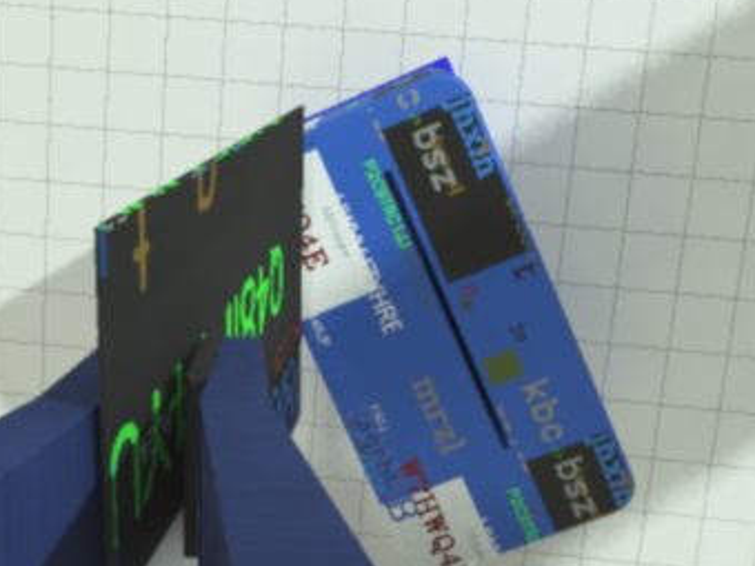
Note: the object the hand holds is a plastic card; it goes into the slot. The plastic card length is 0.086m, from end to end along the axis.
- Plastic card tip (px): (300, 266)
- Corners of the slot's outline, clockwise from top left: (384, 177), (392, 174), (509, 442), (501, 445)
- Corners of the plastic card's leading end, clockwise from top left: (299, 113), (304, 114), (300, 408), (295, 408)
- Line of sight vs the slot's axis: 15.5°
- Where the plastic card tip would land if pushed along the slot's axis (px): (304, 254)
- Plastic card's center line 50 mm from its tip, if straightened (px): (260, 358)
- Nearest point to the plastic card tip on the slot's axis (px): (450, 326)
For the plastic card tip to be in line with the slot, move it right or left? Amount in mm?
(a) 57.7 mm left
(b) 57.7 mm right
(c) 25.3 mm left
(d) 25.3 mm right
d
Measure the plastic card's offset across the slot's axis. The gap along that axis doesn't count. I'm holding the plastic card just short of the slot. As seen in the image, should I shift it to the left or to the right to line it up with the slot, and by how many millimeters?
To the right, 25.3 mm
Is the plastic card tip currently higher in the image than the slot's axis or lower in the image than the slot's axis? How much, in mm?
Higher, 9.9 mm
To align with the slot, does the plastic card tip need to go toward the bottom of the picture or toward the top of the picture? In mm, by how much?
Down, 9.9 mm
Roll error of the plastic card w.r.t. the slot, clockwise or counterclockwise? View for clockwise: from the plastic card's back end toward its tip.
Clockwise
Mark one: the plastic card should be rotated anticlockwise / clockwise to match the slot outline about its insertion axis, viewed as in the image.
anticlockwise
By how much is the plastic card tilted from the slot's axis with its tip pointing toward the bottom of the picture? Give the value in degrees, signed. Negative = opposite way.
-3.1
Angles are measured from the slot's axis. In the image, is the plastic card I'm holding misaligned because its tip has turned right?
Yes
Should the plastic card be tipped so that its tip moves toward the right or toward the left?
Its tip should move toward the left.
